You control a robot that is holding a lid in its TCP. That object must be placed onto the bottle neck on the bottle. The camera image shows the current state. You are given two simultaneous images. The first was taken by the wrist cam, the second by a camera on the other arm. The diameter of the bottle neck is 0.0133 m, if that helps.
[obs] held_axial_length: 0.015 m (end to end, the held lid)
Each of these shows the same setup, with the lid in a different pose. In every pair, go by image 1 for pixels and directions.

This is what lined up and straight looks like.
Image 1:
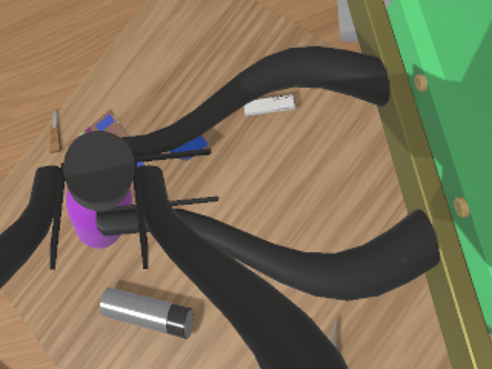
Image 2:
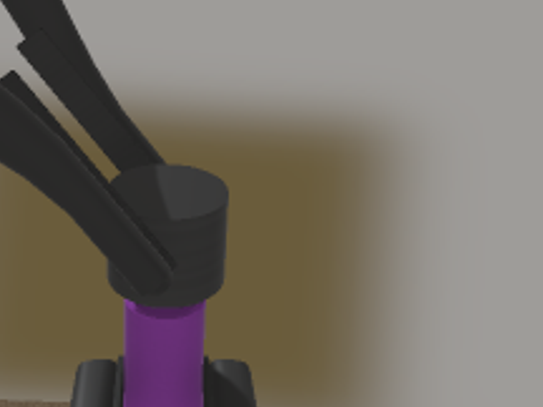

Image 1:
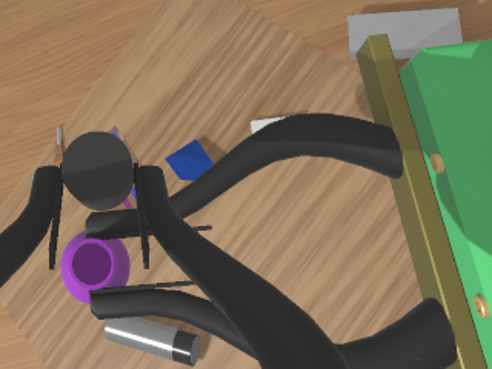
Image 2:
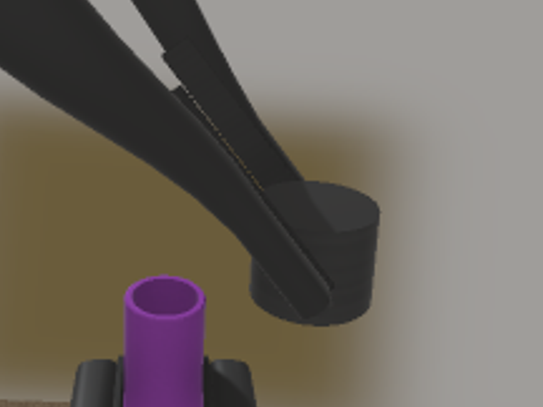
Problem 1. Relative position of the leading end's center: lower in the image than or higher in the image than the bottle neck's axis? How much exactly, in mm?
higher, 23 mm
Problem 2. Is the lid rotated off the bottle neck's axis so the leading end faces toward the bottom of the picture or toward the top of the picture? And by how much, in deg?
0°
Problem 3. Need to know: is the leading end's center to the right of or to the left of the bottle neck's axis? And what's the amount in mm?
right, 3 mm
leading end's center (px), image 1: [101, 176]
